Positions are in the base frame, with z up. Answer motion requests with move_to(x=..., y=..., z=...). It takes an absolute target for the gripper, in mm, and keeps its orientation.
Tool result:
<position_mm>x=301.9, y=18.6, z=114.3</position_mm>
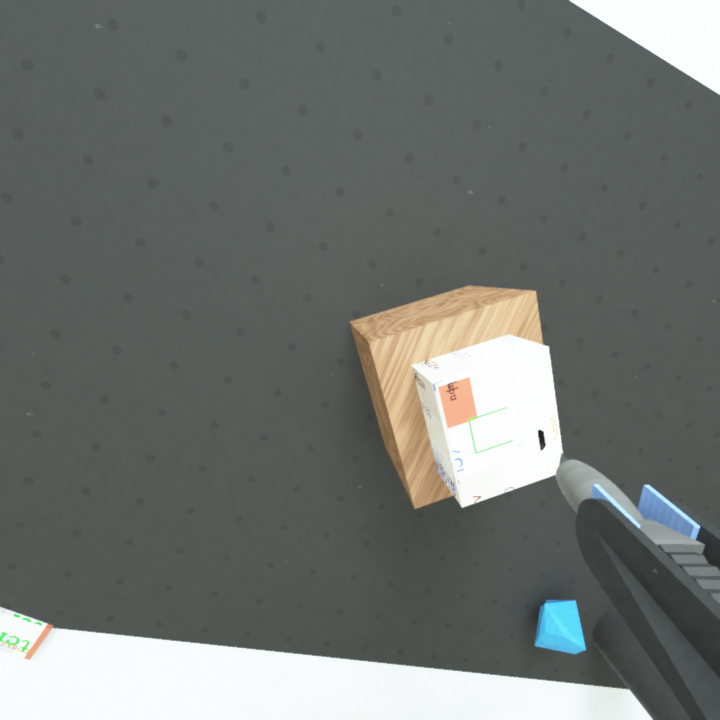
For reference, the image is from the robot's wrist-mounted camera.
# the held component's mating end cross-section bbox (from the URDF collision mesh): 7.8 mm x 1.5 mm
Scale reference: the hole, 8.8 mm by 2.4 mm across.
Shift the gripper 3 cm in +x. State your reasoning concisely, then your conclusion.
Now at x=301.9, y=18.6, z=114.3
Move by x=30.0, y=0.0, z=0.0
x: 301.9 + 30.0 = 331.9
y: 18.6 + 0.0 = 18.6
z: 114.3 + 0.0 = 114.3
Final answer: move_to(x=331.9, y=18.6, z=114.3)
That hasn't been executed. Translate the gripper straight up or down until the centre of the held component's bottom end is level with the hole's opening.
move_to(x=301.9, y=18.6, z=105.5)
